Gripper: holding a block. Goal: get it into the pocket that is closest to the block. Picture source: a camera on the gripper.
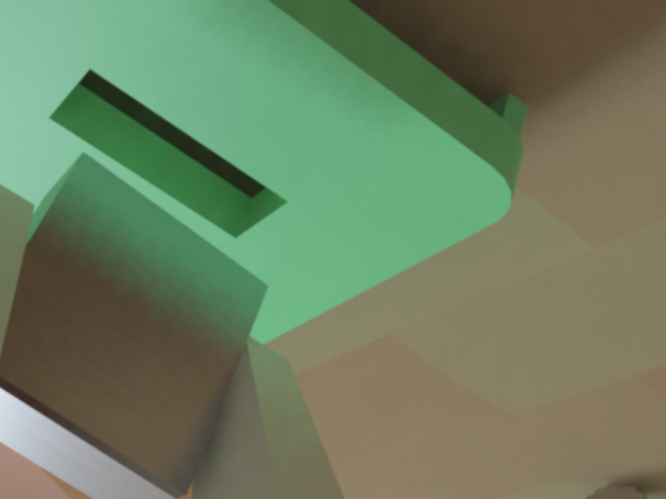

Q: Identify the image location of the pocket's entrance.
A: [168, 159]
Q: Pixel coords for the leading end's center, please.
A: [158, 237]
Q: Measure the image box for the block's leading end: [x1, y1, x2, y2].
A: [53, 154, 262, 312]
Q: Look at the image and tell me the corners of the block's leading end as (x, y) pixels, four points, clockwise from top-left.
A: [87, 154], [262, 281], [222, 312], [53, 193]
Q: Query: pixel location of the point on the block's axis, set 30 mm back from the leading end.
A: [54, 444]
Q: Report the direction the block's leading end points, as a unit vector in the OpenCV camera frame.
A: [0.27, -0.72, 0.64]
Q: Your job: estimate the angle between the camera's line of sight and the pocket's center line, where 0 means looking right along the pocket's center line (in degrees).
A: 55°
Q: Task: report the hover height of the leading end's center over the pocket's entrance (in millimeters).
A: 14 mm
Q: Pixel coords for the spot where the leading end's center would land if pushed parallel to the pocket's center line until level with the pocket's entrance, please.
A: [199, 145]
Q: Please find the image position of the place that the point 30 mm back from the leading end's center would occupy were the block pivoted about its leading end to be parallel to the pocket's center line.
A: [55, 467]
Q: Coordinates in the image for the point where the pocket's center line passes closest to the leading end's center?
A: [126, 249]
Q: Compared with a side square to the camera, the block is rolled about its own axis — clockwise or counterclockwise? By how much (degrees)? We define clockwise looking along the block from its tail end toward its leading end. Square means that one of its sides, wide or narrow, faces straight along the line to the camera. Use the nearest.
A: Clockwise, 14°
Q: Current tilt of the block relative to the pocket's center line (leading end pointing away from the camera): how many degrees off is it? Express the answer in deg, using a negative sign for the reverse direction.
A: 10
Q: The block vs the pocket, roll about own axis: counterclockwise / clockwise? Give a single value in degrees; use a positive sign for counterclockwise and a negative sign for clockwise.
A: 0
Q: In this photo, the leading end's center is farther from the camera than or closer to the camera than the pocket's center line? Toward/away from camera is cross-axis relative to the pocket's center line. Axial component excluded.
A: Closer
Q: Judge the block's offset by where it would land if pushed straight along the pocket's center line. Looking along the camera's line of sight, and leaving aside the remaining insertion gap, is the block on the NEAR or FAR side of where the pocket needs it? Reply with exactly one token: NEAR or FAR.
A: NEAR
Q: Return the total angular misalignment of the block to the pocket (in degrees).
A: 10°
